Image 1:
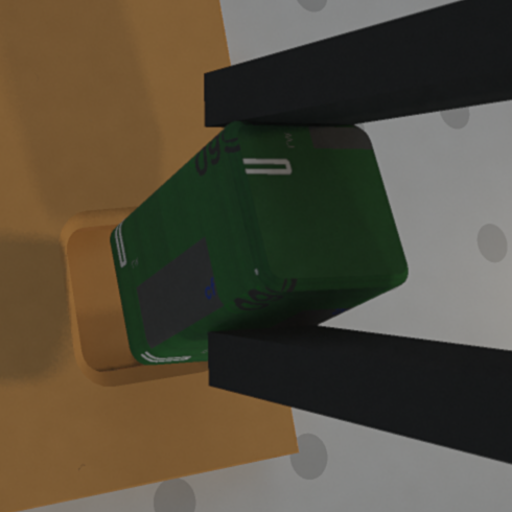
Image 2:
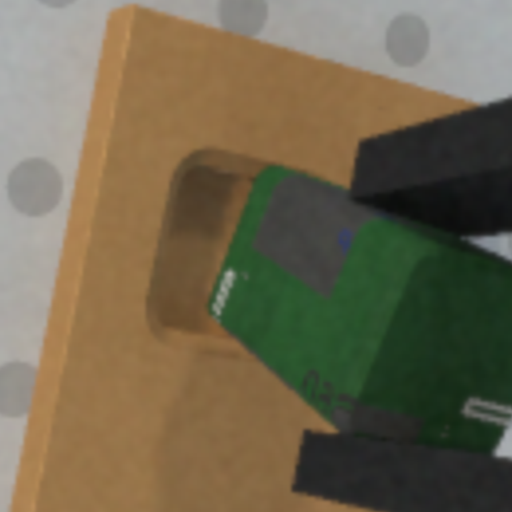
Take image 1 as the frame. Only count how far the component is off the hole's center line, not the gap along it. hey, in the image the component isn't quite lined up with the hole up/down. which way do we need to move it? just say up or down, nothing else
up
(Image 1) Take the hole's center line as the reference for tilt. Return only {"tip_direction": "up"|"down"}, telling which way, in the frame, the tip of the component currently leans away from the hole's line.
{"tip_direction": "down"}
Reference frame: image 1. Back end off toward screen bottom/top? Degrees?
Toward screen top, 12°
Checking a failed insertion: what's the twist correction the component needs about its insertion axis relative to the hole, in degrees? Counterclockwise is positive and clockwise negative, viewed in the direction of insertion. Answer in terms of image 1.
4°
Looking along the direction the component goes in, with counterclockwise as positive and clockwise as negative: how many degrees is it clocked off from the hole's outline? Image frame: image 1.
-4°
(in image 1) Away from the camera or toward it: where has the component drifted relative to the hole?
Toward it
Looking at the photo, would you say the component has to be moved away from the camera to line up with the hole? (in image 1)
Yes
